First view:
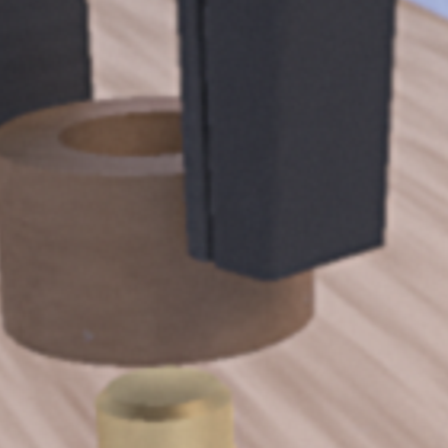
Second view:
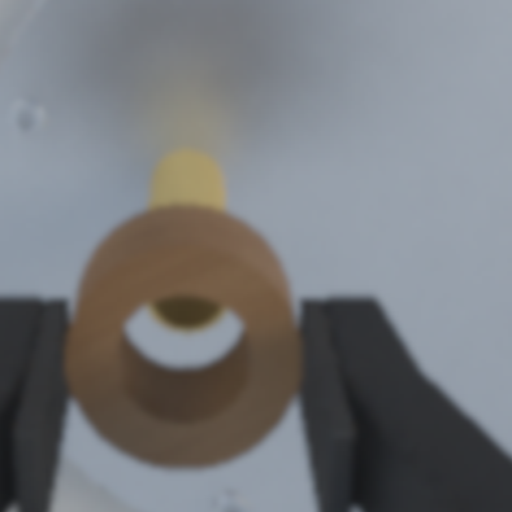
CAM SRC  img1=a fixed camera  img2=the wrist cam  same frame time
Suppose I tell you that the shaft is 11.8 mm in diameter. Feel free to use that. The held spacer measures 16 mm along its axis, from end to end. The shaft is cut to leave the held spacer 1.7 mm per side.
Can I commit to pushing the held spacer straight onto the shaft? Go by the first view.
Yes. It's lined up and straight, so slide it straight on.
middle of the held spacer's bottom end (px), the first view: [159, 316]
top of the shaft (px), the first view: [162, 386]
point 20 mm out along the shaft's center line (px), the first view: [151, 158]
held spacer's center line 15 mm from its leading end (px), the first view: [150, 144]
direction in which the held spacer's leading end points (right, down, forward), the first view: [0.02, 0.94, 0.35]
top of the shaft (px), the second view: [187, 293]
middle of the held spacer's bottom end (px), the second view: [184, 307]
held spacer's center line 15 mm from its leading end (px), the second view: [184, 356]
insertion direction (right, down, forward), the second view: [0.00, -0.19, 0.98]
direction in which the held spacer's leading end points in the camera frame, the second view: [0.00, -0.19, 0.98]
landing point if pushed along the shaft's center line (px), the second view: [184, 289]
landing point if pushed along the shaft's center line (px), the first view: [162, 383]
